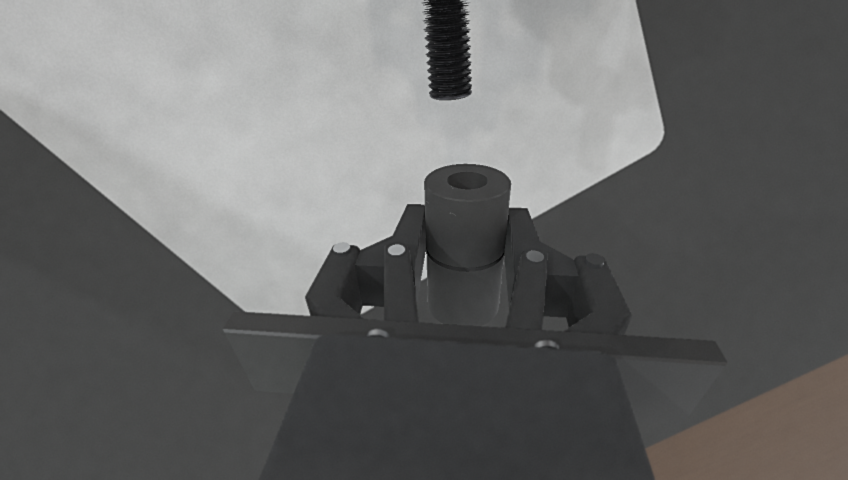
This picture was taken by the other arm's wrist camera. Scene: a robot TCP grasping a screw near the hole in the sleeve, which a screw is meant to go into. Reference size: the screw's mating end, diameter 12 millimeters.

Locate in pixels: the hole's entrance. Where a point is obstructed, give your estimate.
[467, 180]

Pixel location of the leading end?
[450, 95]

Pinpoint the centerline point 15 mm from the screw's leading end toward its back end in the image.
[447, 33]

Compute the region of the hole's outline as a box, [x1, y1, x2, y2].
[446, 171, 488, 189]

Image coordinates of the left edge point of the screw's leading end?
[429, 96]

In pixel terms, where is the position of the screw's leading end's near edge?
[450, 100]

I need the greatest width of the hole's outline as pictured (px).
41

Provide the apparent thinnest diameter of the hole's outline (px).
17

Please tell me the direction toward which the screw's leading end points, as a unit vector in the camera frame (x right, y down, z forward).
[0.09, 0.83, 0.55]

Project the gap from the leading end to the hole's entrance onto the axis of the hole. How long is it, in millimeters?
25 mm

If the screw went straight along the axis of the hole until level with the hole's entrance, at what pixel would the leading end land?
[450, 178]

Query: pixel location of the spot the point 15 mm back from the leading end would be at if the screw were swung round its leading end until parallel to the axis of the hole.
[451, 33]

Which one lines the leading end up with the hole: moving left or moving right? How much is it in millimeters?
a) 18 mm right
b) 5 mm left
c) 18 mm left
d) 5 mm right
d

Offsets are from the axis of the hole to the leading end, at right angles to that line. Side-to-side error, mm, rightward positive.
-5 mm

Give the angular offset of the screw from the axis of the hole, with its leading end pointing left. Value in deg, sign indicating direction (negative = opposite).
-3.8

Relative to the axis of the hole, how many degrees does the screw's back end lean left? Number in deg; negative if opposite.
3.8

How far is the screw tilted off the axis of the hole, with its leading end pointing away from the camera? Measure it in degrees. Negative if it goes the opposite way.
0.5

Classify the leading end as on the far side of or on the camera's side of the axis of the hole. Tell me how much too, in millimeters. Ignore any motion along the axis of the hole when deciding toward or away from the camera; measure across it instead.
1 mm to the far side

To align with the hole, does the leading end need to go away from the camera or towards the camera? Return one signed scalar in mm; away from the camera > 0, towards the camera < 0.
-1

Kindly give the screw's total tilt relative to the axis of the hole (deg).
3.8
